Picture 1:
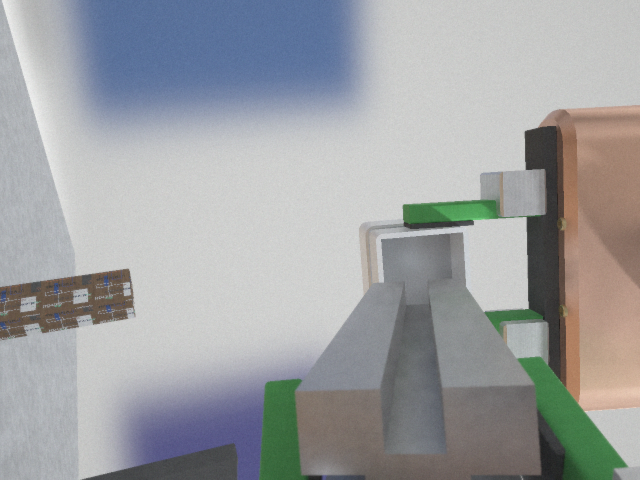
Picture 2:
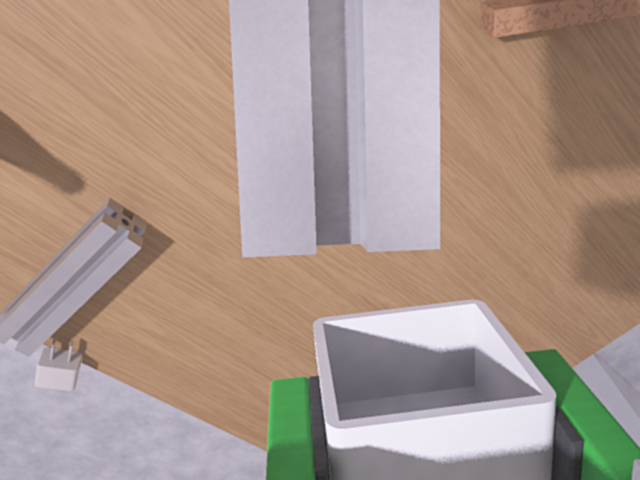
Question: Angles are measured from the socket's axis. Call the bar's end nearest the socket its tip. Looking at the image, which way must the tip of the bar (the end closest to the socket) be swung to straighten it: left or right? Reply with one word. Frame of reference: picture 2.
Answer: right

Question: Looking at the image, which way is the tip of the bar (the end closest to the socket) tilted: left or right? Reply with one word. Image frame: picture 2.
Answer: left

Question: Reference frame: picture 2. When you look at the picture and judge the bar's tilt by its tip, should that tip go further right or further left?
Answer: The tip should go further right.

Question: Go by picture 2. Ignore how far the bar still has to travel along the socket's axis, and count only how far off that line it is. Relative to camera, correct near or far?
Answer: Near

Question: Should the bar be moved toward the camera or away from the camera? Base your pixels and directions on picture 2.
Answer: toward the camera

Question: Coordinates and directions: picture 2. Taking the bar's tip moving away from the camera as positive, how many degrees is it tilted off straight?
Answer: -12.2°

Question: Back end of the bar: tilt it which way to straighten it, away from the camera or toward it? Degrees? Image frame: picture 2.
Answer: Toward the camera, 12.2°

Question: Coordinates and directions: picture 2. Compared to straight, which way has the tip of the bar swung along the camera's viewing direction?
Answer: Toward the camera

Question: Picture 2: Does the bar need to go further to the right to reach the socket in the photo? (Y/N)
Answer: Y
